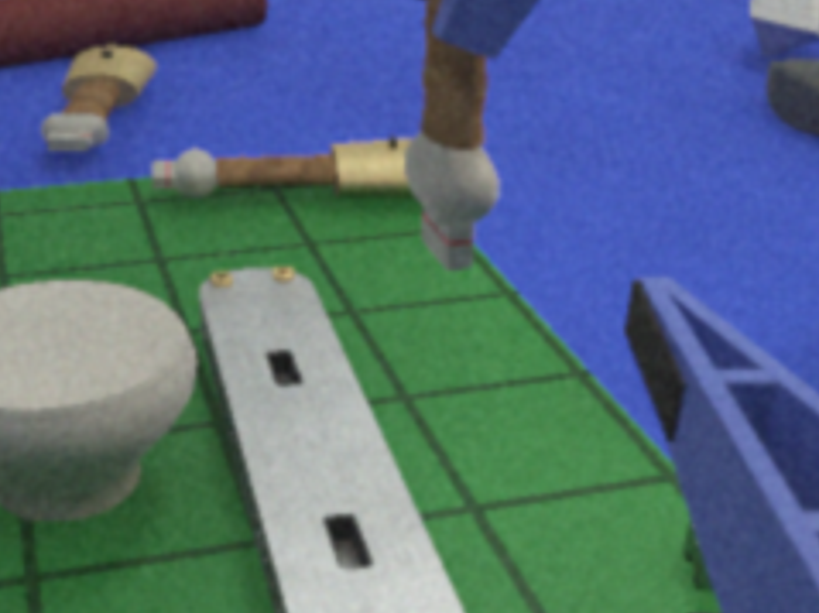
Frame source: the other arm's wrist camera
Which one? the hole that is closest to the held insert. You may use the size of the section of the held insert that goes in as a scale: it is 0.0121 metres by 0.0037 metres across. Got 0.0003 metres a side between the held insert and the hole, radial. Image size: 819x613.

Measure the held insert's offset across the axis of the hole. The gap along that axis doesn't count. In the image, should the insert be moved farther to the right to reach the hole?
No
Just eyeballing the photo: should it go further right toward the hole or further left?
It should go further left.
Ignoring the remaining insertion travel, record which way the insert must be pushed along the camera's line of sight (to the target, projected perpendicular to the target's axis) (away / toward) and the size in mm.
Toward, 4 mm
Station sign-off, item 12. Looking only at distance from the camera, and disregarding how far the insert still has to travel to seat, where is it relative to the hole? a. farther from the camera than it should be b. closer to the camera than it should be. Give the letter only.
a
